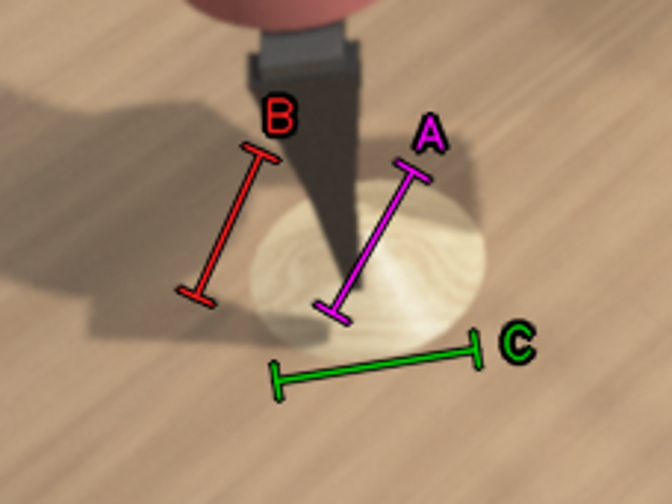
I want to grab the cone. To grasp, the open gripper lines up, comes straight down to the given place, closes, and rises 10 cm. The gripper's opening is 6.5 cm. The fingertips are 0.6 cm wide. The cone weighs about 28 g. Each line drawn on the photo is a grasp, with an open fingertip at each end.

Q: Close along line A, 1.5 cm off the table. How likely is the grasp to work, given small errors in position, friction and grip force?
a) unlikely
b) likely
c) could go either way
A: a
